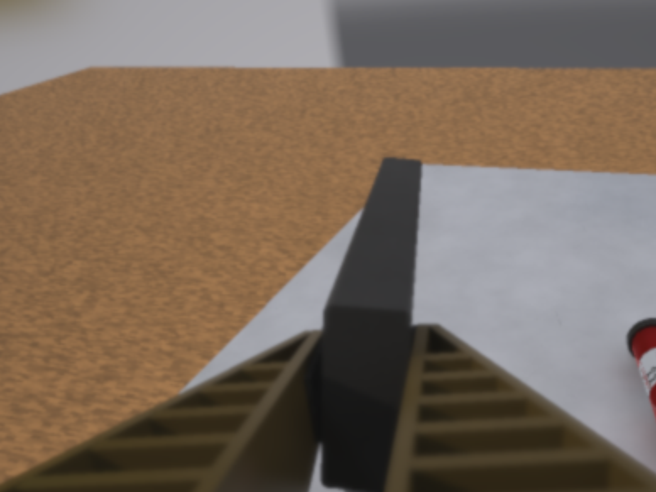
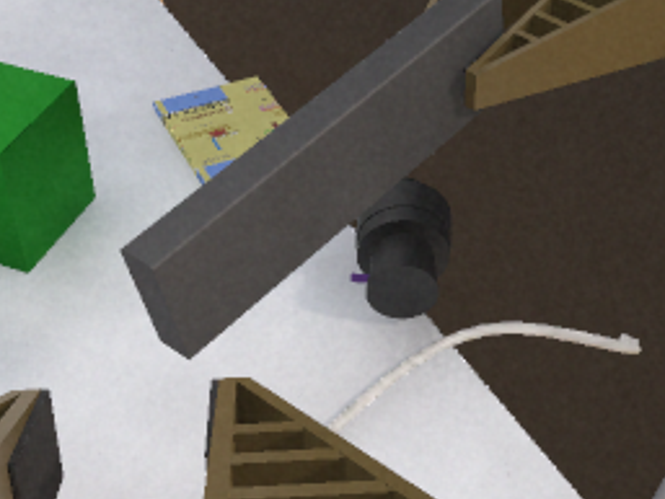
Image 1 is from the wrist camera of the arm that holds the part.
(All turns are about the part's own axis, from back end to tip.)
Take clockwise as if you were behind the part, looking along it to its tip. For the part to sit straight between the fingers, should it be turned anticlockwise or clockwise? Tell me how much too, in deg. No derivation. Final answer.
Anticlockwise, 9 degrees
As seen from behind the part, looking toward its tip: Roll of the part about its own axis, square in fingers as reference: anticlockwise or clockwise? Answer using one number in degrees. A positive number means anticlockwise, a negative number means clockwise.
-9
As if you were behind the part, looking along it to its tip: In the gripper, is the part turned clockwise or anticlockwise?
Clockwise
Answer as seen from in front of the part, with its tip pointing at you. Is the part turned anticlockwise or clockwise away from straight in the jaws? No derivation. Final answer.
Anticlockwise
